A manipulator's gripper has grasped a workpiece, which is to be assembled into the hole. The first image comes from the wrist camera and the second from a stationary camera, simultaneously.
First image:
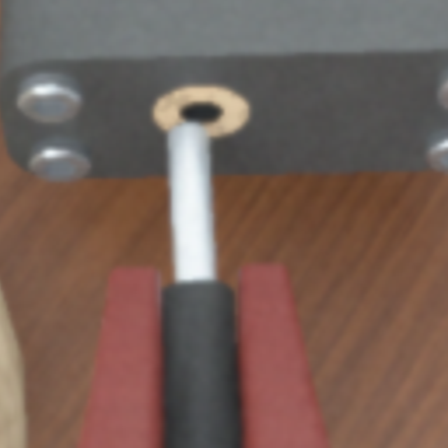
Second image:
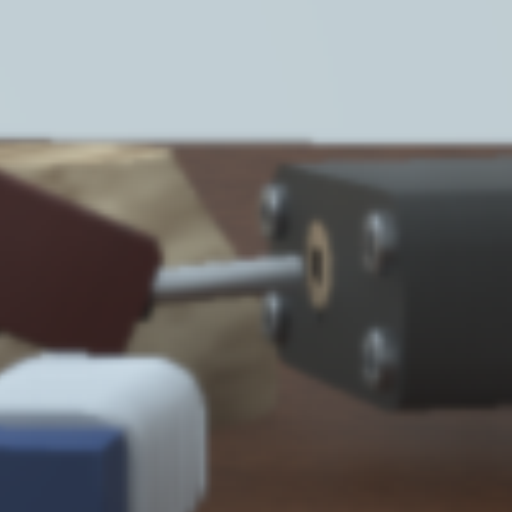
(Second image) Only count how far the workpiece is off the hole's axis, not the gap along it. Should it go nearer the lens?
Yes
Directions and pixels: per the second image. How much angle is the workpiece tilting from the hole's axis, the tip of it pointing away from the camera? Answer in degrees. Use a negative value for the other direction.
1.1
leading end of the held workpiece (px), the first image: (187, 128)
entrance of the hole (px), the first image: (201, 112)
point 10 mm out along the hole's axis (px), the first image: (203, 199)
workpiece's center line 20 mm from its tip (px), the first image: (197, 313)
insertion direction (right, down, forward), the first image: [-0.02, -0.83, 0.56]
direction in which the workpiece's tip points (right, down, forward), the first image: [-0.04, -0.86, 0.51]
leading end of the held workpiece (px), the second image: (304, 273)
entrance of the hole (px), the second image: (318, 265)
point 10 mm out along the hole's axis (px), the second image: (229, 268)
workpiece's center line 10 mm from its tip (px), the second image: (215, 282)
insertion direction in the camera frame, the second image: [0.99, -0.03, 0.12]
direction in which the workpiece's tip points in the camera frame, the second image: [0.99, -0.09, 0.14]
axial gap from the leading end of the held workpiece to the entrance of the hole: 1 mm
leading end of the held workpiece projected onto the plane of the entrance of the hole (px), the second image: (314, 273)
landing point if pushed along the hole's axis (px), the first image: (187, 118)
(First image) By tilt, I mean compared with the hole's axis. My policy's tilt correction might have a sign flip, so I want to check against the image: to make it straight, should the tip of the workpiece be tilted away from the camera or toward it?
The tip should be tilted away from the camera.
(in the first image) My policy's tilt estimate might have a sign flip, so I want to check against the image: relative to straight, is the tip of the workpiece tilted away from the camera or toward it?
The tip is tilted toward the camera.
